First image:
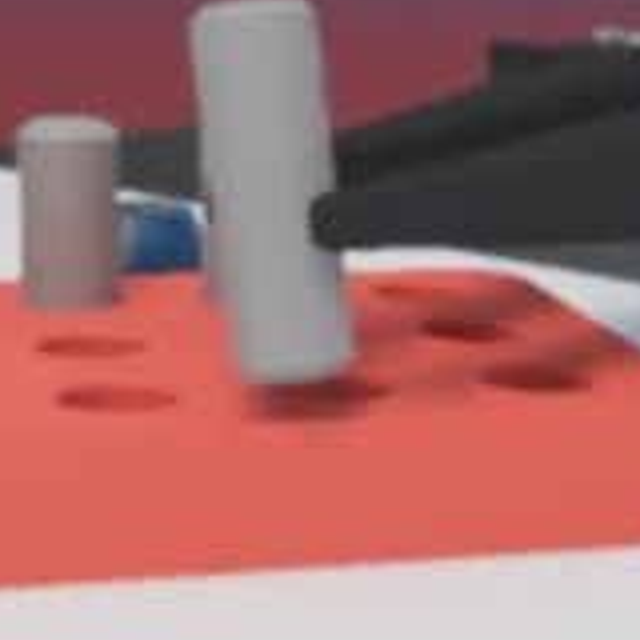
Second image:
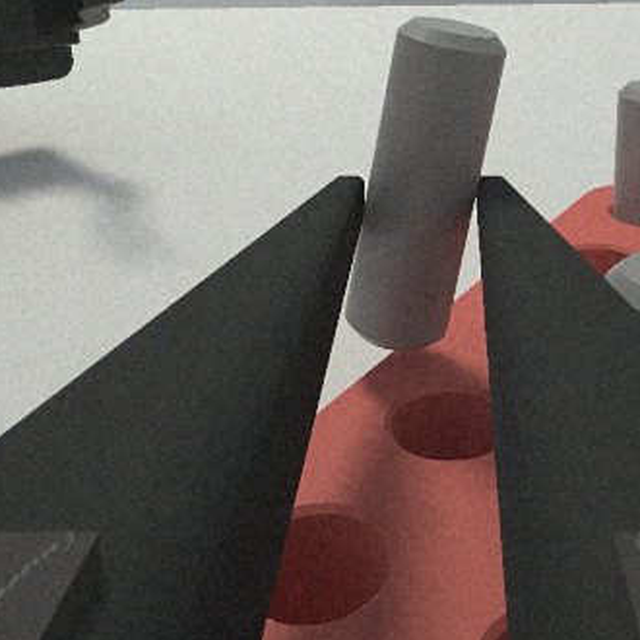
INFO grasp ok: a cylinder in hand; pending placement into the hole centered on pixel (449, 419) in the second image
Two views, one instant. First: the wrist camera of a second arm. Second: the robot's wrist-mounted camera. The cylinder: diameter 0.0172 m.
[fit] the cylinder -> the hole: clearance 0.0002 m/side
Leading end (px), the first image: [296, 376]
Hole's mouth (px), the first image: [333, 385]
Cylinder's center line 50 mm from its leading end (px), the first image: [251, 14]
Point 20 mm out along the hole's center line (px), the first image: [336, 253]
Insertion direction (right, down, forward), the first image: [-0.03, 0.97, 0.25]
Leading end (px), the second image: [393, 330]
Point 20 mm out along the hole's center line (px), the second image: [449, 296]
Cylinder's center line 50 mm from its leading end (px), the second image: [453, 36]
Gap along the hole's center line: 5.9 mm
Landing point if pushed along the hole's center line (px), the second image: [394, 362]
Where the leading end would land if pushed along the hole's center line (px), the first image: [295, 417]
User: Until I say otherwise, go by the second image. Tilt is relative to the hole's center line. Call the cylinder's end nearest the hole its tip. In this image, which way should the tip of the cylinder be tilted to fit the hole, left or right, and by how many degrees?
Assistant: Right, 11 degrees
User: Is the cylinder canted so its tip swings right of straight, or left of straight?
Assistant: Left
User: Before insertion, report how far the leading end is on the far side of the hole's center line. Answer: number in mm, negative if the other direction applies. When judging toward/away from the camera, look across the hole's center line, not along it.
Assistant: 16.3
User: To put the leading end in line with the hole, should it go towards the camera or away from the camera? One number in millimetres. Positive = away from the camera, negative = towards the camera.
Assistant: -16.3
